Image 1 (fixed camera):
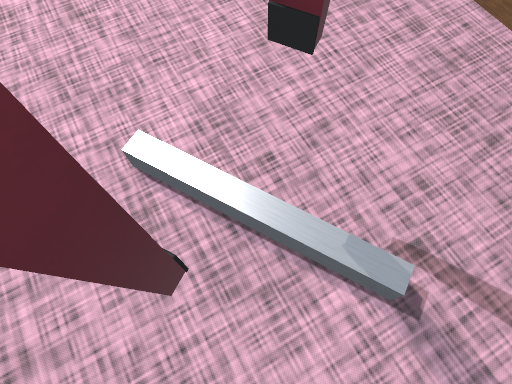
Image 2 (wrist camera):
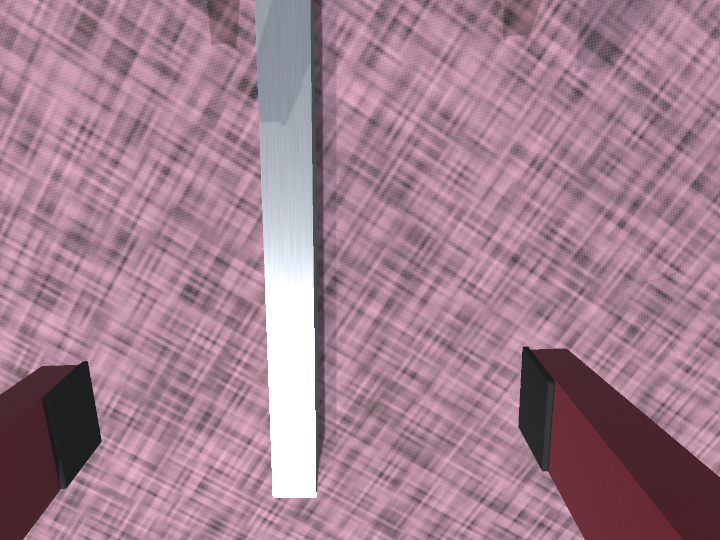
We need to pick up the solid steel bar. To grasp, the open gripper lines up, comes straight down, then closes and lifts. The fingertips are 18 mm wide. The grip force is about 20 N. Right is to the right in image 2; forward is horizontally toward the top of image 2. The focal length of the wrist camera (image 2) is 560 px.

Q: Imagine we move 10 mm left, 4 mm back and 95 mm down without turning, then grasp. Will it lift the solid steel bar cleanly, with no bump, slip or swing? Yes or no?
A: Yes

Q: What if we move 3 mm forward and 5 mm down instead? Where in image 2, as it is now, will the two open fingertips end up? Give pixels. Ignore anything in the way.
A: (105, 376) and (513, 363)

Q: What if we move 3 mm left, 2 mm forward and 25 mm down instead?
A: (127, 345) and (479, 333)

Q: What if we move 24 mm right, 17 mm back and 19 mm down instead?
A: (241, 424) and (590, 412)
